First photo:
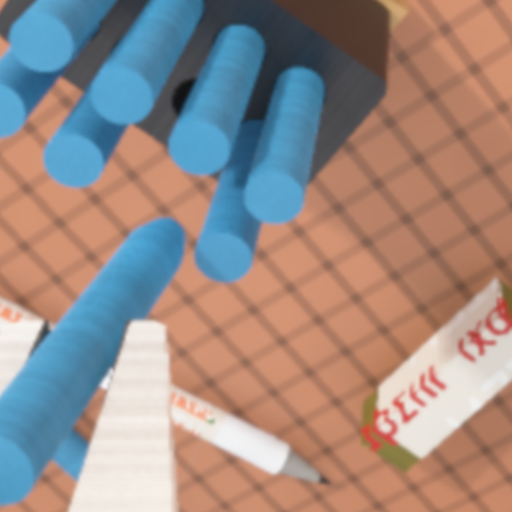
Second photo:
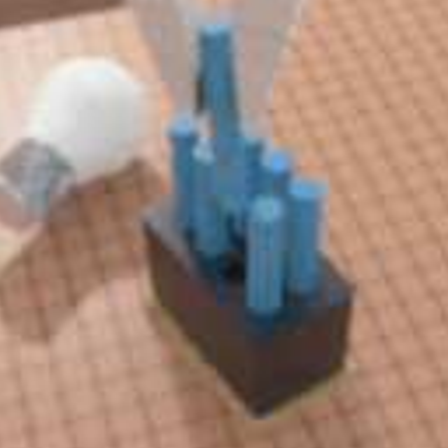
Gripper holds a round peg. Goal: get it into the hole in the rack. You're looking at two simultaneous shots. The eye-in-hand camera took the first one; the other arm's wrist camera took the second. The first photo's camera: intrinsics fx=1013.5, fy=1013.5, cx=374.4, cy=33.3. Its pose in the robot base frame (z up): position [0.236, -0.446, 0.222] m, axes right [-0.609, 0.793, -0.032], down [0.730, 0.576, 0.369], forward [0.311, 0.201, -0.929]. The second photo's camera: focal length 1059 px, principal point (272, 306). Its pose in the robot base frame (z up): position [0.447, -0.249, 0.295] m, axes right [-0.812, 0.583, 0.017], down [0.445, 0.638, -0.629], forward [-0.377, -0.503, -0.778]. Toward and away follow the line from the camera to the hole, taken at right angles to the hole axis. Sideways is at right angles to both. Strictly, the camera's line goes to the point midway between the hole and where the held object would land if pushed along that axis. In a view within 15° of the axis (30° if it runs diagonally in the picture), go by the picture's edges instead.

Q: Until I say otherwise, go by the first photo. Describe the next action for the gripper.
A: Swing the round peg's tail end 8° right and 3° away from the camera, pivoting on its tip. Shift the round peg 4 mm left and 6 mm towards the camera. Then push it straight in.
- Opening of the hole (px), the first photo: (197, 102)
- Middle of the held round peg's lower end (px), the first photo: (166, 235)
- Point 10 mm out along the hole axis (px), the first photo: (187, 126)
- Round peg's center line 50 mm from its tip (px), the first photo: (20, 433)
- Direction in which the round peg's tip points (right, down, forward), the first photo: [0.14, -0.27, 0.95]
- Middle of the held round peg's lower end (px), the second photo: (234, 206)
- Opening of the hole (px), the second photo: (238, 270)
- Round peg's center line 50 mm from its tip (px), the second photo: (216, 45)
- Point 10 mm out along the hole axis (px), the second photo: (238, 249)
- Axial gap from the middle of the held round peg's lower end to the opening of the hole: 35 mm
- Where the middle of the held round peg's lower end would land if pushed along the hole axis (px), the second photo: (235, 288)
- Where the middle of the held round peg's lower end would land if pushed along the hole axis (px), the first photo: (207, 134)
